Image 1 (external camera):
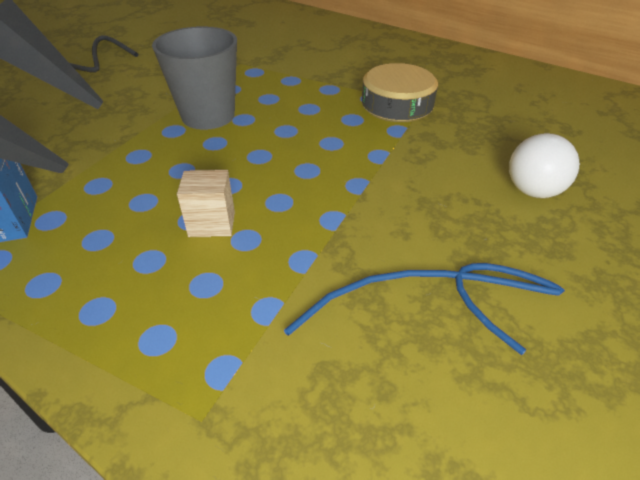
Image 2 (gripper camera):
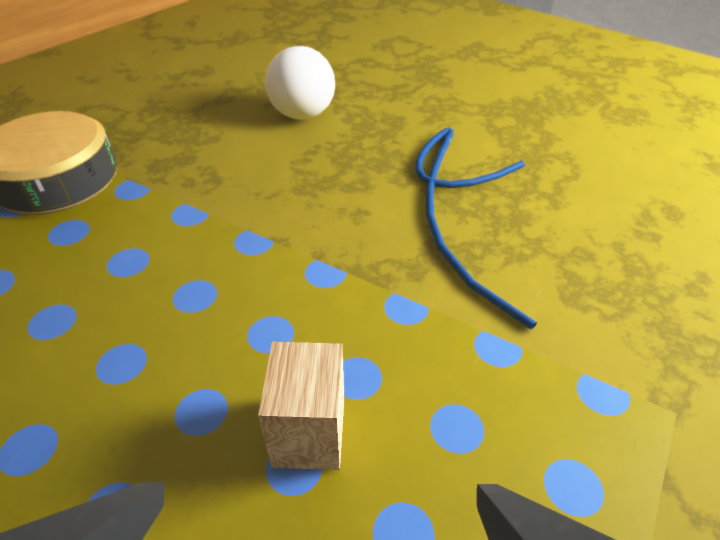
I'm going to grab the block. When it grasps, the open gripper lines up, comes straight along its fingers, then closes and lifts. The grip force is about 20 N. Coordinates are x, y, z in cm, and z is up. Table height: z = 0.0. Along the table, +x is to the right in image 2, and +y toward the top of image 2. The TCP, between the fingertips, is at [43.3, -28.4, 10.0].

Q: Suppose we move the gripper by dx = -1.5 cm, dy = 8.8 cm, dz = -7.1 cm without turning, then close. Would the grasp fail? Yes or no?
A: No

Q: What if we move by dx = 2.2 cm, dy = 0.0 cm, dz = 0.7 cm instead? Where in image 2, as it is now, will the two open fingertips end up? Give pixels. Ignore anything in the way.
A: [249, 480] and [574, 482]

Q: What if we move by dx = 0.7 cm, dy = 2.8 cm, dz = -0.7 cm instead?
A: [219, 409] and [483, 410]
